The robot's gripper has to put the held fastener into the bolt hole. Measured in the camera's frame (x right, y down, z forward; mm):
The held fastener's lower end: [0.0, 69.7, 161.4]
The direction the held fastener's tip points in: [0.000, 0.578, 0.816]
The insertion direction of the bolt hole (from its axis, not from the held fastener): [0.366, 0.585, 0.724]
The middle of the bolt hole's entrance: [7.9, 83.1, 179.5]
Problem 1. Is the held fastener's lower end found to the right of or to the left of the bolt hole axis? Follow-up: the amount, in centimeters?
right, 0.08 cm
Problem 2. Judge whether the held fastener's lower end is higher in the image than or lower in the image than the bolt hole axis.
lower
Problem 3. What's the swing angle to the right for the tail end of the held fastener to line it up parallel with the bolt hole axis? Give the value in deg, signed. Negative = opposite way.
-21
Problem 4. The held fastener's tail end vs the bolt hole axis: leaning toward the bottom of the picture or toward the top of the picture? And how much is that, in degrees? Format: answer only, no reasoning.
down, 4 degrees
